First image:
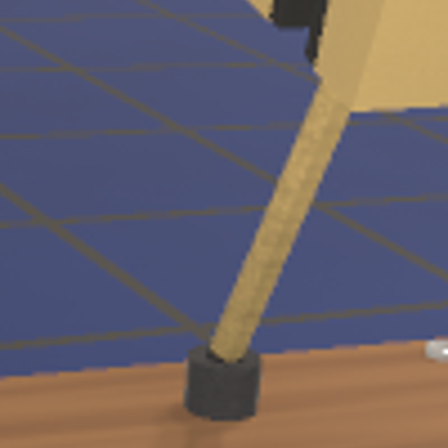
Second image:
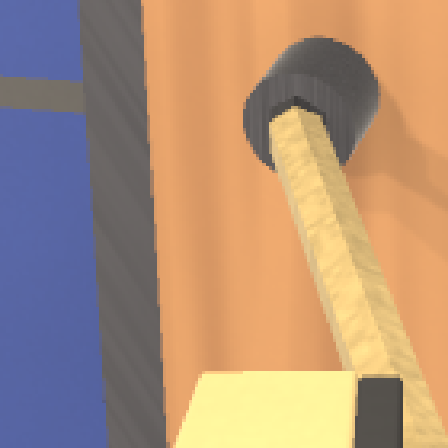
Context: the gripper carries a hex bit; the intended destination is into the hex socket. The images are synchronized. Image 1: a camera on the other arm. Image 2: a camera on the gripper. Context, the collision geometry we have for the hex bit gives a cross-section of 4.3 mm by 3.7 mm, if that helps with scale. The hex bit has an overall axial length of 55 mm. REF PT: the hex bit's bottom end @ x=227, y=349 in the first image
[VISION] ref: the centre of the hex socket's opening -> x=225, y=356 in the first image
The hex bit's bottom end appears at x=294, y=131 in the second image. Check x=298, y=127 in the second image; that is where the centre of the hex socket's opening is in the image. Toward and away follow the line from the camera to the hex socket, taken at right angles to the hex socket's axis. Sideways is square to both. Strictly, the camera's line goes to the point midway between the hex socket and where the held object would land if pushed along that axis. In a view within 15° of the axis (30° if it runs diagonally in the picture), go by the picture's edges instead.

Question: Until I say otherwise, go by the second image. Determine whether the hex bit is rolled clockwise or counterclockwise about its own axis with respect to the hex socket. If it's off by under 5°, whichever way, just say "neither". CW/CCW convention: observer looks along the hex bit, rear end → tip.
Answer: neither
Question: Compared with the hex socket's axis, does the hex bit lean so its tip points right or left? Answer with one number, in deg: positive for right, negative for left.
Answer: -24
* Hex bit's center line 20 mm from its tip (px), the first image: x=280, y=225
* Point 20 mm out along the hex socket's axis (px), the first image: x=242, y=186
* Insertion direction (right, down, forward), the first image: [-0.09, 0.93, 0.35]
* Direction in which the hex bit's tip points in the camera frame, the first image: [-0.28, 0.65, 0.70]
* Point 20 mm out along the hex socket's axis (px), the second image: x=198, y=268
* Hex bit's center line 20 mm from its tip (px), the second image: x=347, y=276
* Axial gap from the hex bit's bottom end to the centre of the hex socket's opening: 0.9 mm
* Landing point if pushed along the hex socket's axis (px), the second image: x=298, y=125
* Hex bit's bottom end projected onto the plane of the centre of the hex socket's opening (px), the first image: x=226, y=356
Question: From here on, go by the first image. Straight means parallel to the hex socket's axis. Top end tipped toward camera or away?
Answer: toward
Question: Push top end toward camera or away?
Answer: away
